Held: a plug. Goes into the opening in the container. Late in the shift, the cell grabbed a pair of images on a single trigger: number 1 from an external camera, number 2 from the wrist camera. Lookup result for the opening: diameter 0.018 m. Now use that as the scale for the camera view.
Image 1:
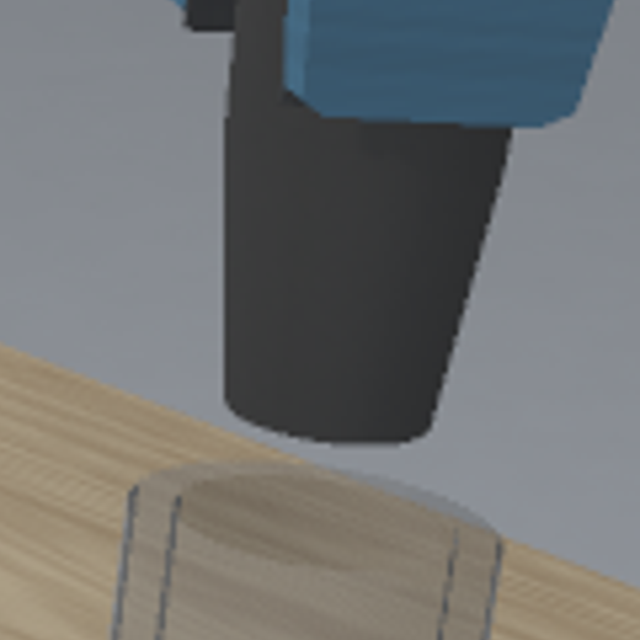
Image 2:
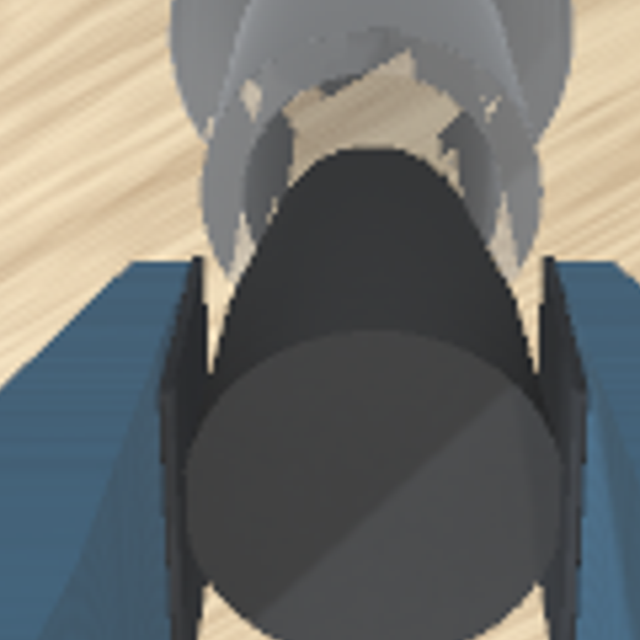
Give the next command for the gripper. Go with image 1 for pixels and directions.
It's lined up and straight, so slide it straight in.
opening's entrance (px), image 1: [315, 521]
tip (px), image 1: [327, 412]
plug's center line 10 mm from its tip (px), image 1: [349, 257]
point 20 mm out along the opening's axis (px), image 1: [360, 212]
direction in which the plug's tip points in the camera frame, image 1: [-0.11, 0.92, 0.37]
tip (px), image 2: [372, 238]
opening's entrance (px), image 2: [371, 198]
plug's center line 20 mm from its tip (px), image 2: [372, 372]
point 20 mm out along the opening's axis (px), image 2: [372, 314]
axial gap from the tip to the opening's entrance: 7.2 mm
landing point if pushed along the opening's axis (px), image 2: [371, 201]
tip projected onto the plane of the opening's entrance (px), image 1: [312, 521]
